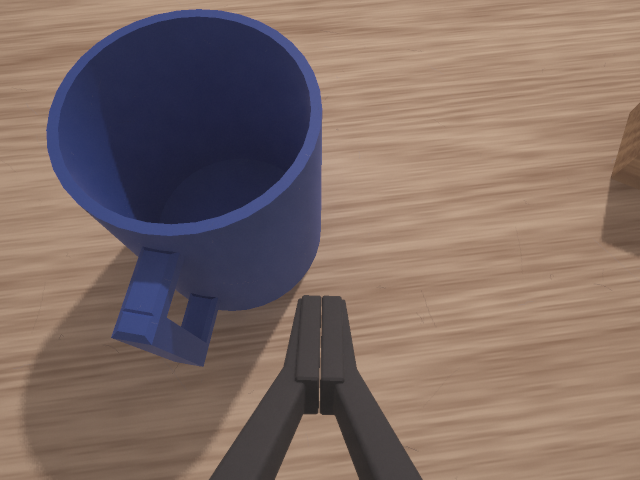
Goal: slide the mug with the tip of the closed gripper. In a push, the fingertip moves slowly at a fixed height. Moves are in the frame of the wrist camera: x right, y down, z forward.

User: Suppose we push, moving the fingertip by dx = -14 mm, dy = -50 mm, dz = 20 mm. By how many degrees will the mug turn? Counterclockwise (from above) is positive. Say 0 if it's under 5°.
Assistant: 22

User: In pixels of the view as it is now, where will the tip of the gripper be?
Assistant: (278, 150)

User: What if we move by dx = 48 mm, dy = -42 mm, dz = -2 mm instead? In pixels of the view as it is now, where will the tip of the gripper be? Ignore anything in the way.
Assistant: (492, 162)
